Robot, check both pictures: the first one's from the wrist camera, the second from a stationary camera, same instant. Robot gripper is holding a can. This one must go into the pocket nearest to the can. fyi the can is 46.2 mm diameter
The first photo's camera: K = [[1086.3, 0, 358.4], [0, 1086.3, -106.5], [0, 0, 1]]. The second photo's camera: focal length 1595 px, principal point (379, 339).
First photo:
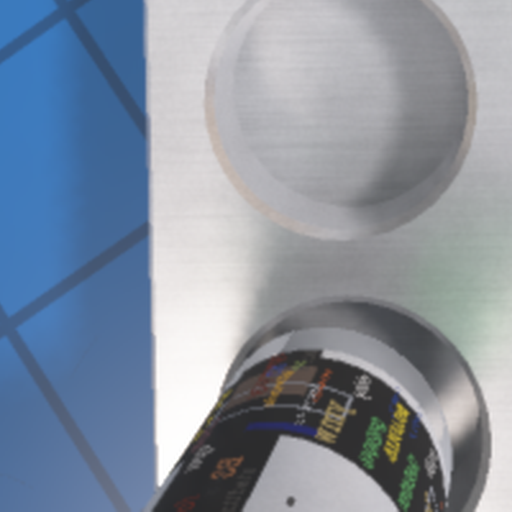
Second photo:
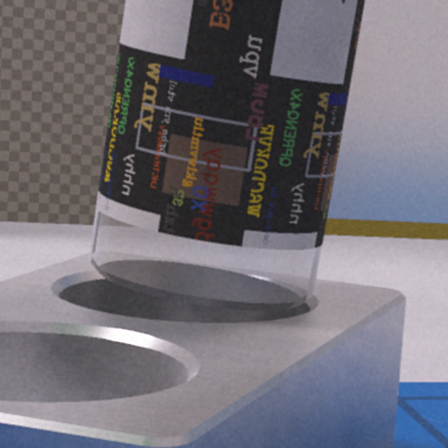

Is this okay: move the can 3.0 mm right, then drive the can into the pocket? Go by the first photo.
No. Swing the can's tail end 4° right and 4° to the near side, pivoting on its leading end. Then make that move, and slide it straight in.
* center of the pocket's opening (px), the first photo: (350, 438)
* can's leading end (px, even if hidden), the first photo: (333, 443)
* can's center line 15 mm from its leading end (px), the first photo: (317, 483)
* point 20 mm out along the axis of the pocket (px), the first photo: (340, 487)
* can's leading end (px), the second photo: (200, 284)
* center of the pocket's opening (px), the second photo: (186, 292)
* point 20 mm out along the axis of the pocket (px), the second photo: (191, 196)
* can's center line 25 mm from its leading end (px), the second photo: (220, 163)
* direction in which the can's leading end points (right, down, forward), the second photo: [-0.18, 0.96, 0.21]
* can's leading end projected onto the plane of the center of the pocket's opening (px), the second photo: (200, 294)
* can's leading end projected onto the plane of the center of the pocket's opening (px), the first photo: (334, 438)
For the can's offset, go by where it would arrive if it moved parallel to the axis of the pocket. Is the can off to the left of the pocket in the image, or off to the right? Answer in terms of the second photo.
It's off to the right.
